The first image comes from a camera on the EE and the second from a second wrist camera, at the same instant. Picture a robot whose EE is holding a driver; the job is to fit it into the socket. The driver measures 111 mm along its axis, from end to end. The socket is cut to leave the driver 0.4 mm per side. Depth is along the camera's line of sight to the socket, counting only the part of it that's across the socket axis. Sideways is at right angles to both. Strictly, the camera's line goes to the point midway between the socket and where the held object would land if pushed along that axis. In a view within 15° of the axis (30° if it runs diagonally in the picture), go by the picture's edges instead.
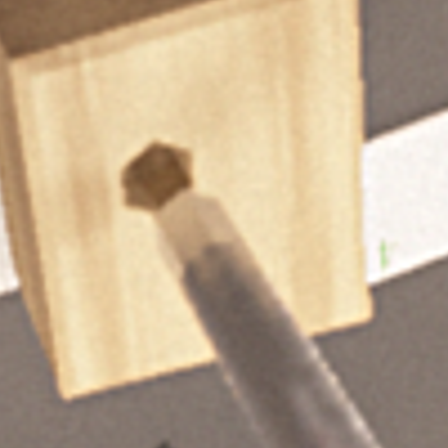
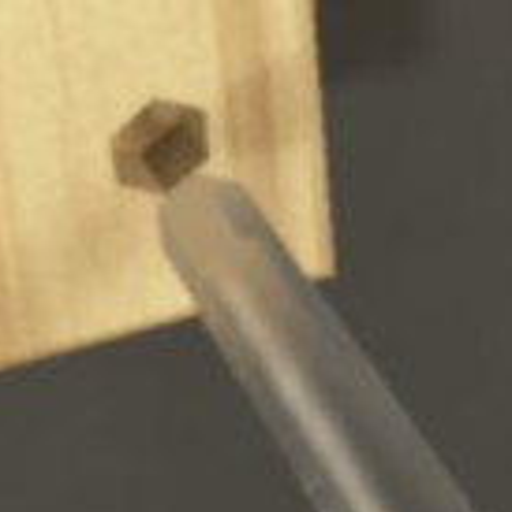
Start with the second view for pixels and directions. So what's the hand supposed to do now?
It's lined up and straight, so slide it straight in.
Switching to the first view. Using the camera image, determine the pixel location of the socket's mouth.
(157, 179)
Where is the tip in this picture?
(186, 222)
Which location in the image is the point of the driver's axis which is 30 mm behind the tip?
(297, 410)
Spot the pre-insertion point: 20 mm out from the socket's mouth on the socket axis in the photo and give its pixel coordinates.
(220, 285)
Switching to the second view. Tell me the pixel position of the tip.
(199, 214)
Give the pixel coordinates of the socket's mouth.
(161, 149)
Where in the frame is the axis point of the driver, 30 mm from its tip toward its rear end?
(358, 456)
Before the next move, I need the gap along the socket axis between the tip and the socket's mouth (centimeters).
0.93 cm
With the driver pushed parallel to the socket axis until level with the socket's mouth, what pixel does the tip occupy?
(159, 153)
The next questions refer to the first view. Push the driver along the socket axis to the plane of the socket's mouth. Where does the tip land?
(158, 175)
